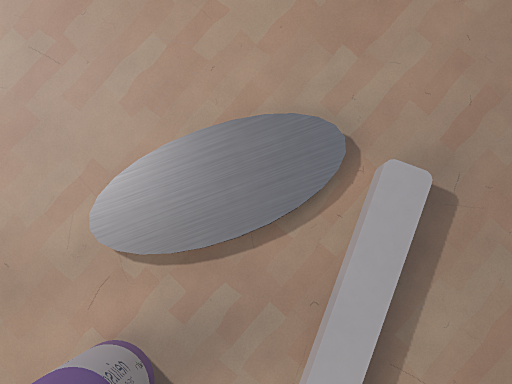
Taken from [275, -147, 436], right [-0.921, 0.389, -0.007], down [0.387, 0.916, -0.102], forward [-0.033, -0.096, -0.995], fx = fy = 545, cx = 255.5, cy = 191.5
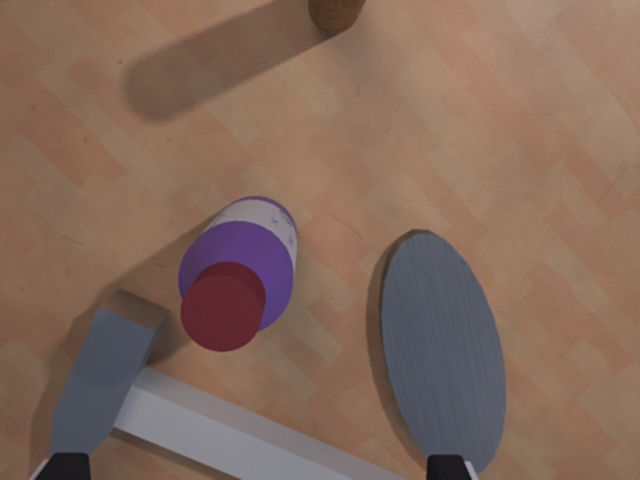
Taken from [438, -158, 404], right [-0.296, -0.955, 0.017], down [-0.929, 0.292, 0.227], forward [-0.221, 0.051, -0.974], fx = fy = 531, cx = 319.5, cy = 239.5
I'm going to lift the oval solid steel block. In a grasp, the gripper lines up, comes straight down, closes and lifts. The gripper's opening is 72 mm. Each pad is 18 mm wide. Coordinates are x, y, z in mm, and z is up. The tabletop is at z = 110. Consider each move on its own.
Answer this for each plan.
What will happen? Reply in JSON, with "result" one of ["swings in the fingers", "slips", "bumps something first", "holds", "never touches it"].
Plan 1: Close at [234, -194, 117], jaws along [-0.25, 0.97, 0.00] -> {"result": "swings in the fingers"}
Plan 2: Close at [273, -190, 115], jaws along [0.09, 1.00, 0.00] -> {"result": "holds"}
